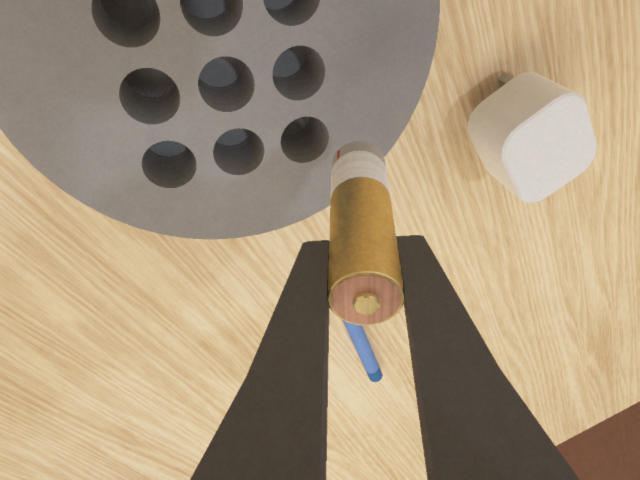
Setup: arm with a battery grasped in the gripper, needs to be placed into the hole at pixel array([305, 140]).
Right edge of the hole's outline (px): (328, 137)
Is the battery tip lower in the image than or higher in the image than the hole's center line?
Higher
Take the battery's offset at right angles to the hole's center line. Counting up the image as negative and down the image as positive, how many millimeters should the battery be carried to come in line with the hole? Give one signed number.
+7.4 mm
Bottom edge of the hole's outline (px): (305, 162)
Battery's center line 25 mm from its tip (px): (361, 220)
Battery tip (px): (358, 164)
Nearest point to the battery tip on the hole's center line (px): (336, 191)
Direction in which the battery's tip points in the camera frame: [0.03, -0.62, 0.78]
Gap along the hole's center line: 34.0 mm
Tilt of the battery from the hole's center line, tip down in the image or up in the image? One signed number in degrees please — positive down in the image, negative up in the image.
-2
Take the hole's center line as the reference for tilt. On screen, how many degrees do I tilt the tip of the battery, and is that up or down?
2°, down
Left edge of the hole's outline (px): (280, 143)
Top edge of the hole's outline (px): (304, 116)
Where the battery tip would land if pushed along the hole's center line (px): (322, 116)
